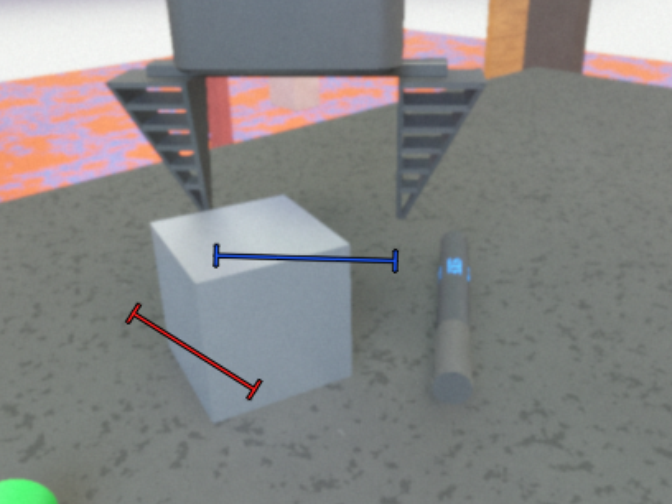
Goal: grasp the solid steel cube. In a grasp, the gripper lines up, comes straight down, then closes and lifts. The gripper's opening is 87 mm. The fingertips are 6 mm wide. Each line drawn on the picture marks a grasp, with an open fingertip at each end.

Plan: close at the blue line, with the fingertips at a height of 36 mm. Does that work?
No.
